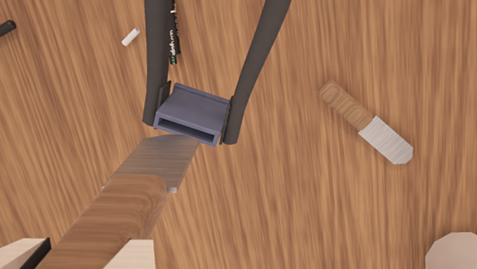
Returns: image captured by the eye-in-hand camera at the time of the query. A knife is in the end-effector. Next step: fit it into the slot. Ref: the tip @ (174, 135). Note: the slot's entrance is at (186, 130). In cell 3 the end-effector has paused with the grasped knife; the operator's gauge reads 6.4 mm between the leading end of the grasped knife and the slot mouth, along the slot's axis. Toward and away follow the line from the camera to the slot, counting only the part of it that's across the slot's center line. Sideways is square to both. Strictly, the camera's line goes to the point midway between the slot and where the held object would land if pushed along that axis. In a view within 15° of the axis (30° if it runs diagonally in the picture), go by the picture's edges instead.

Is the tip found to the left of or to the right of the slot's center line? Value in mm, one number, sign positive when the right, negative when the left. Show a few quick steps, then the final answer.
Tip at (174, 135), slot at (186, 130)
Gap along the axis ≈ 6.4 mm
Pushed straight in, it lands at (178, 130)
Its miss has a component of 6.8 px to the left
Scale that way ≈ 2.04 px/mm
Offset = 6.8 / 2.04 = 3.3 mm
Answer: -3.3
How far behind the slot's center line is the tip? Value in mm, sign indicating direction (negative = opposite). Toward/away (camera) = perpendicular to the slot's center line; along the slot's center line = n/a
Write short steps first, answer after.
Tip at (174, 135), slot at (186, 130)
Gap along the axis ≈ 6.4 mm
Pushed straight in, it lands at (178, 130)
Its miss has a component of 3.9 px away from the viewer
Scale that way ≈ 1.77 px/mm
Offset = 3.9 / 1.77 = 2.2 mm
Answer: 2.2
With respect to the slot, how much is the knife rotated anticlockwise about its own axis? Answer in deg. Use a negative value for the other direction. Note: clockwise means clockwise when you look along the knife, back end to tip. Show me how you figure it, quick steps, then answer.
Across its tip, its midline runs from (165, 135) to (183, 135)
Matched to the slot, that would run from (166, 132) to (183, 138)
So it's rolled about 18° anticlockwise
Answer: 18
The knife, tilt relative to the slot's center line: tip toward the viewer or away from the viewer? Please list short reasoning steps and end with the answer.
If it were straight, the knife would be seen about 30° from end-on
It's seen about 22° from end-on
Its back end leans 30 - 22 = 8° toward the viewer, so its tip points away from the viewer
Answer: Away
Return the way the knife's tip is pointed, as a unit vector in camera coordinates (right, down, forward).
[0.01, -0.32, 0.95]
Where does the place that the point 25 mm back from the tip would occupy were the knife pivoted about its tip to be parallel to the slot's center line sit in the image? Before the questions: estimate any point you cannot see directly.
(159, 160)
